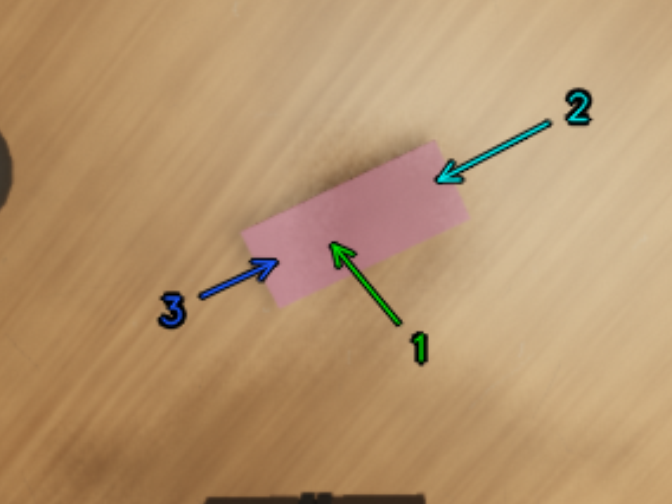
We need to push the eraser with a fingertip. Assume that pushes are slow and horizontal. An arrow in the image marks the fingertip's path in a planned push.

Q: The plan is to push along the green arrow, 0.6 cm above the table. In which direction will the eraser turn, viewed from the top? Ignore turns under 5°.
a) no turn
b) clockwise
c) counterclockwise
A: b
